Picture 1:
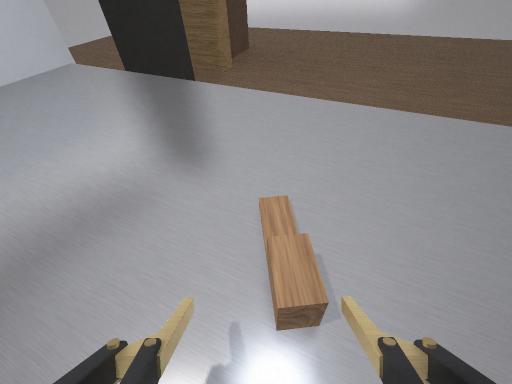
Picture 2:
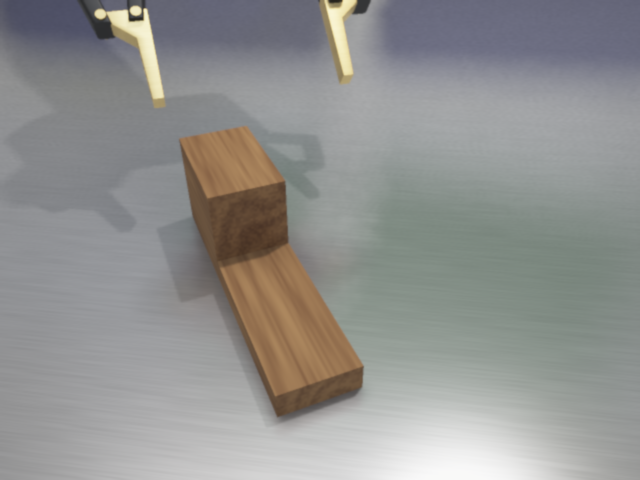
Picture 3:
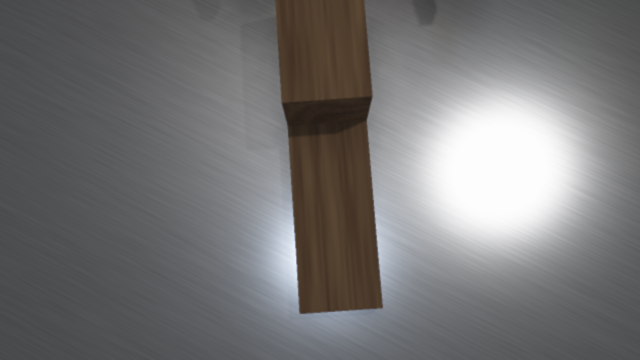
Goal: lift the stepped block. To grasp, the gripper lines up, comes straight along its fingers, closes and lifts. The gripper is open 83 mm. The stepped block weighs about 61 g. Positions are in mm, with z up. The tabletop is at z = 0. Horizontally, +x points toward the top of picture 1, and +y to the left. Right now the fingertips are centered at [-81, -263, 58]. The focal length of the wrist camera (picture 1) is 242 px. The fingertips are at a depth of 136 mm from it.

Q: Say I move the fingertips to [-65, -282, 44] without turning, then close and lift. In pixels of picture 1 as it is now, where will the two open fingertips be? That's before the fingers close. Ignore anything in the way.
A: [232, 286] and [361, 285]

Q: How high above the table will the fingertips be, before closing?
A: 44 mm

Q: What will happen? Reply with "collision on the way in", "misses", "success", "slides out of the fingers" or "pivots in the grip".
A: success
